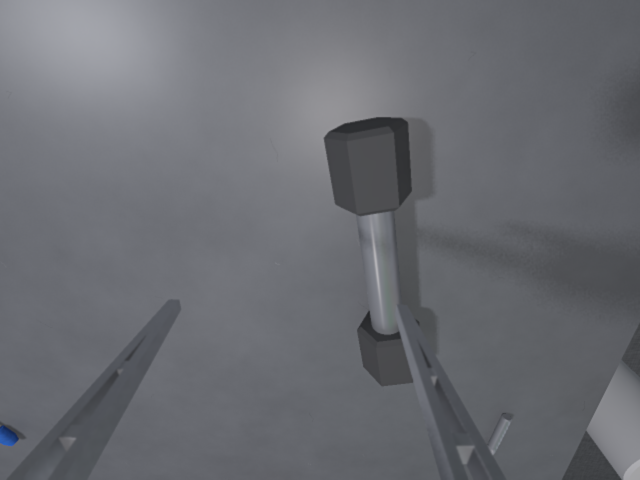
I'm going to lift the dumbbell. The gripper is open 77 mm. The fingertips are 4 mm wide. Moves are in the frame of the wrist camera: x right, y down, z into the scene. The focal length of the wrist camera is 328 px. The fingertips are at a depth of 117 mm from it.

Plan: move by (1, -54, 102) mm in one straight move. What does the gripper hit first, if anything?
The dumbbell
